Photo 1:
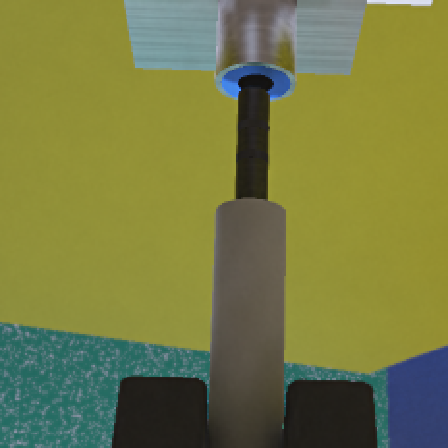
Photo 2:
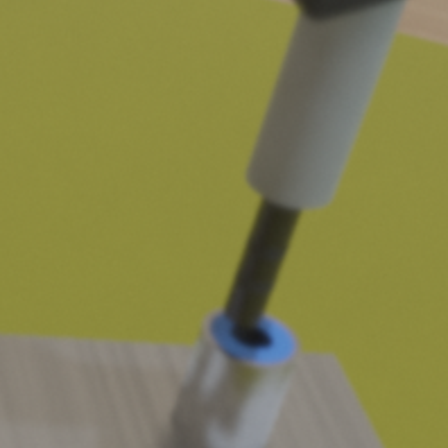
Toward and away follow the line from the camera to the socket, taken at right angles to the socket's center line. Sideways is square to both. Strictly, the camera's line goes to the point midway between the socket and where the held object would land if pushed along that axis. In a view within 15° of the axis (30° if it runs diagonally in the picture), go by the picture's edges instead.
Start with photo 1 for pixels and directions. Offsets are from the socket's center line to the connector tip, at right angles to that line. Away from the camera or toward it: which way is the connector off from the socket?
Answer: toward
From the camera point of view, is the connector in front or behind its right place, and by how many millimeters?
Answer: In front, 2 mm
